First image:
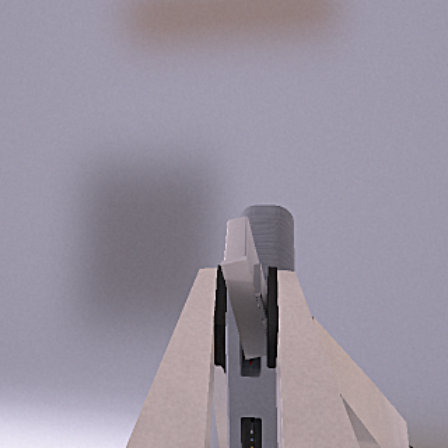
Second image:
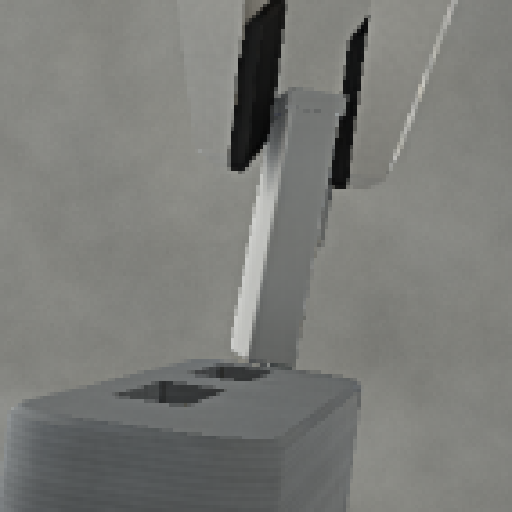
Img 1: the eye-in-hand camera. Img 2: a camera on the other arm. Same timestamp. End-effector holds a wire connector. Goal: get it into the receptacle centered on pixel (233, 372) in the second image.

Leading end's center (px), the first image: x=247, y=255
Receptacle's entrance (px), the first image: x=250, y=340
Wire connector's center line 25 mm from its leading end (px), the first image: x=246, y=304
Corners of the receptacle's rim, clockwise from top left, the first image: x=238, y=302, x=260, y=302, x=261, y=377, x=239, y=376
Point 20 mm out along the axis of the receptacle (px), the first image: x=244, y=387
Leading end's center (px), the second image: x=260, y=359
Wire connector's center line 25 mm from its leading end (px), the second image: x=302, y=123
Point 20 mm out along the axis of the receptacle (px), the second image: x=259, y=157
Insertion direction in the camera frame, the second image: [-0.12, 0.99, 0.03]
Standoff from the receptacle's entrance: 0.3 mm
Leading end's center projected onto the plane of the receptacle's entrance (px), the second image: x=260, y=362
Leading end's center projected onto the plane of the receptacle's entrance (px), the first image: x=247, y=255

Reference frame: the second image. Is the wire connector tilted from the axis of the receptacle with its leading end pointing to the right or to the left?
Left

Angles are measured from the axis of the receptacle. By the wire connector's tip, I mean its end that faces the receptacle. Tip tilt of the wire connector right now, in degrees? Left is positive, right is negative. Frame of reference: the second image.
+3°

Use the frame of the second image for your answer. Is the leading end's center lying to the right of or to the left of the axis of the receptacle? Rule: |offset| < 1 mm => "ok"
Right

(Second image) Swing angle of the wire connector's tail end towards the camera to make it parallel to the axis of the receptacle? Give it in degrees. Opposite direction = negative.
0

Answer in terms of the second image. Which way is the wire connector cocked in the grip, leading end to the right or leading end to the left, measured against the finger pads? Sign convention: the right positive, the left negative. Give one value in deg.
0

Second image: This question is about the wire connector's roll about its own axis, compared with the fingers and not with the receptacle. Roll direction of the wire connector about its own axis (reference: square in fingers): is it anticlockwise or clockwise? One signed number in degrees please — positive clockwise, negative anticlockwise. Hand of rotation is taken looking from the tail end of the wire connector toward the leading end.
-15

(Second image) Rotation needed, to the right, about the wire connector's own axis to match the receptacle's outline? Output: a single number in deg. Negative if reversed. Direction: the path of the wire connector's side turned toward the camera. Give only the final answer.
-13

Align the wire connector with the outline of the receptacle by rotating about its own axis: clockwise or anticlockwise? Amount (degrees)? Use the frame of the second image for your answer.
Clockwise, 13°

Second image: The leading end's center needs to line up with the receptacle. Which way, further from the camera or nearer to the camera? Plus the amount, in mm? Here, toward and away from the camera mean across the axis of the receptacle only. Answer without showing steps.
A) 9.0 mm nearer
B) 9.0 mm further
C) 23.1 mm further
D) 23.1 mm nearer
D

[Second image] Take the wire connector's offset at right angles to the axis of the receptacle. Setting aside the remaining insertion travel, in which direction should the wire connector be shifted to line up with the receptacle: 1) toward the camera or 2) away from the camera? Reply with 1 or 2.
1

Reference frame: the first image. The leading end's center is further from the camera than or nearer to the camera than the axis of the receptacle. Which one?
Nearer
